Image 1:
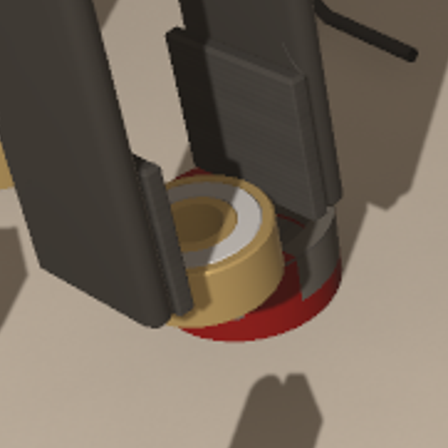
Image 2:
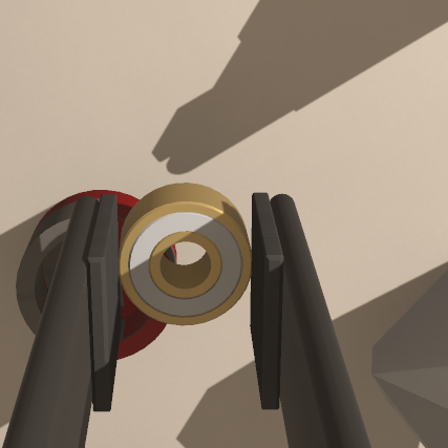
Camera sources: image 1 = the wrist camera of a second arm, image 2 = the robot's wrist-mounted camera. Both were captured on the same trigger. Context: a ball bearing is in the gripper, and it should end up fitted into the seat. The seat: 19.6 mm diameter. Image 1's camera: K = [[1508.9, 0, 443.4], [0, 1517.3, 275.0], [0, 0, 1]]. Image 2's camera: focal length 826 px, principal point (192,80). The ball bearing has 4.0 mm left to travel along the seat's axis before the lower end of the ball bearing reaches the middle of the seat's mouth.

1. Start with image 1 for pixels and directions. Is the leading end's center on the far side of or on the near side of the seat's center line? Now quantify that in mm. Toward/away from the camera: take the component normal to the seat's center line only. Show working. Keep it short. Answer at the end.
Image 1: leading end at (204,273), seat at (237,213)
Image 2: leading end at (183,242), seat at (96,290)
Let g be the gap along the axis, d the offset away from image 1's camera, and s the offset to the right in image 1
s ≈ -5.4 mm
In image 1 it looks -6.5 mm out along the axis: 0.8 g + 0.59 d + 0.01 s = -6.5
In image 2 it looks -9.3 mm out along the axis: 0.46 g + 0.81 d - 0.36 s = -9.3
Solving: g = 3.8 mm, d = -16.0 mm
So: near side, 16.0 mm
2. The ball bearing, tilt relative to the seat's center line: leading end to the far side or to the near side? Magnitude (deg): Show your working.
Leading end at (204,273)
10 mm back along its center line: (189,207)
If it were straight, that would be at (192,207)
The difference has a component of 0.5 px to the near side
At about 5.09 px/mm, that's 0.5 / 5.09 = 0.1 mm
Its rear end leans asin(0.1 / 10) = 1° that way, so its leading end points to the far side
So: far side, 1 degree
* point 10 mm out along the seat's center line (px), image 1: (227,150)
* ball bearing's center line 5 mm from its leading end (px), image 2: (184,257)
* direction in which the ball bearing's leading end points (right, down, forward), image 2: [-0.04, -0.23, 0.97]
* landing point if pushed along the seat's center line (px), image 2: (183,232)
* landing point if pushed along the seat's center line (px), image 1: (209,298)
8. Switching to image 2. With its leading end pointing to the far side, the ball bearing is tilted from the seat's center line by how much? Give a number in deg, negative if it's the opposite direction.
0
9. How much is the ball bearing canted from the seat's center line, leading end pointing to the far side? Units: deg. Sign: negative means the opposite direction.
0
